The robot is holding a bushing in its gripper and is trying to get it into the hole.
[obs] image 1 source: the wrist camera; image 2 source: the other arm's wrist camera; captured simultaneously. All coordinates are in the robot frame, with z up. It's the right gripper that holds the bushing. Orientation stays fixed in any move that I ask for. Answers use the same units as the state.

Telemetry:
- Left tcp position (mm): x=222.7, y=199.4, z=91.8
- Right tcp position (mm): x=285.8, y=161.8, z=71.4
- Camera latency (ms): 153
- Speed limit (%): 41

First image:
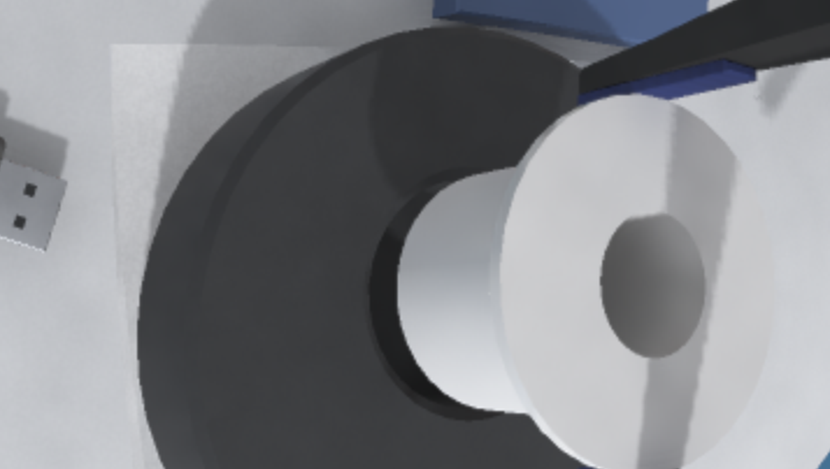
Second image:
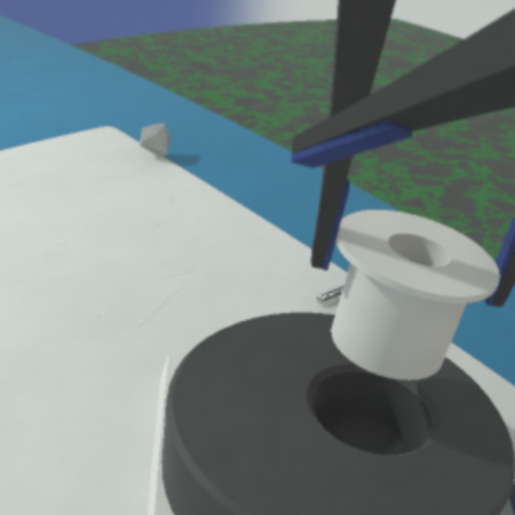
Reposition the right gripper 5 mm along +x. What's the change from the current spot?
x=5.0, y=0.0, z=0.0
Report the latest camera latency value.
153 ms
